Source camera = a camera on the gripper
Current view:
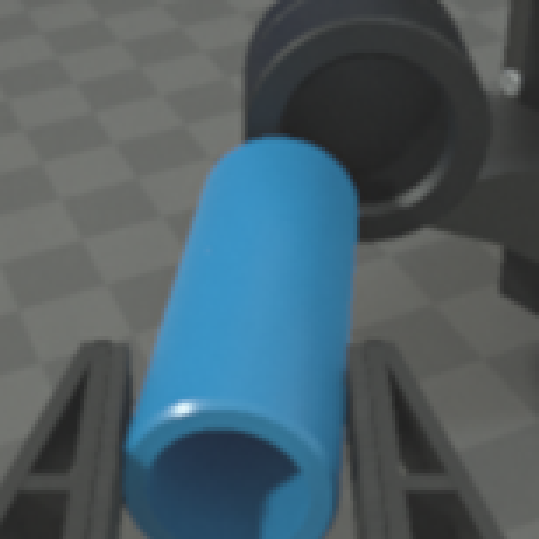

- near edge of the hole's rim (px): [359, 60]
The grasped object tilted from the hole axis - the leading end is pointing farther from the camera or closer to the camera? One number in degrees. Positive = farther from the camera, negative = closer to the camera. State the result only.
1.1
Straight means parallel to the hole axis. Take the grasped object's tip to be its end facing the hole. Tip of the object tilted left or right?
Right
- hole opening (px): [367, 136]
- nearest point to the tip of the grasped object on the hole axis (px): [368, 141]
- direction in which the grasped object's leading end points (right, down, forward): [0.11, -0.47, 0.88]
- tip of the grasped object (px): [279, 209]
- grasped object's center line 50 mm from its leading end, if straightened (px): [290, 425]
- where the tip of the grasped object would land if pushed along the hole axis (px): [279, 204]
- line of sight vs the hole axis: 25.2°
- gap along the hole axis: 1.6 mm
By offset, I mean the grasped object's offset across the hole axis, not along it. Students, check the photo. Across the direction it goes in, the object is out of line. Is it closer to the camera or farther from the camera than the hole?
Farther
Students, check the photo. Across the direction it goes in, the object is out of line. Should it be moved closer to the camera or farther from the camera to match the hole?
Closer
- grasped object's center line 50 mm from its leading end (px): [240, 422]
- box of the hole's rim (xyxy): [286, 60, 449, 207]
